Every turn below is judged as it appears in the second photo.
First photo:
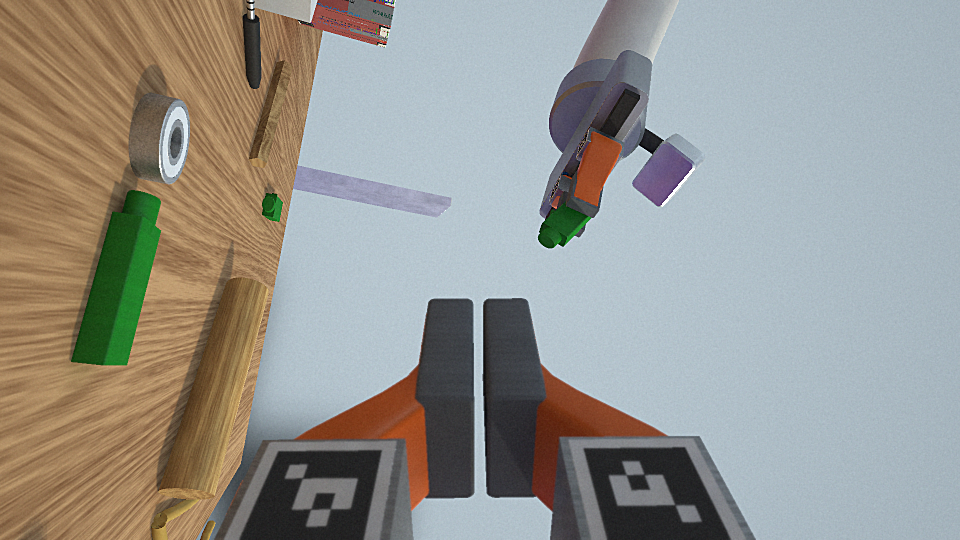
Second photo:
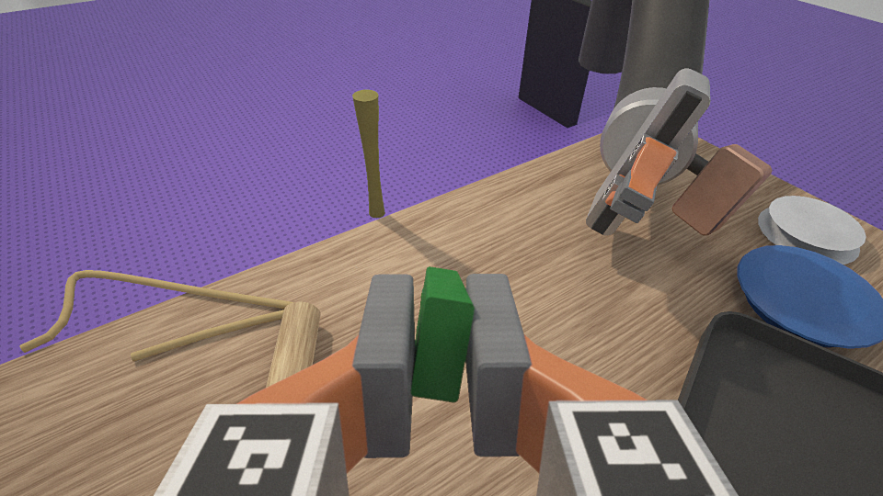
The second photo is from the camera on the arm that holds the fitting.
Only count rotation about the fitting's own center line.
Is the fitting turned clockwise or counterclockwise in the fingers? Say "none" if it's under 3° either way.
clockwise
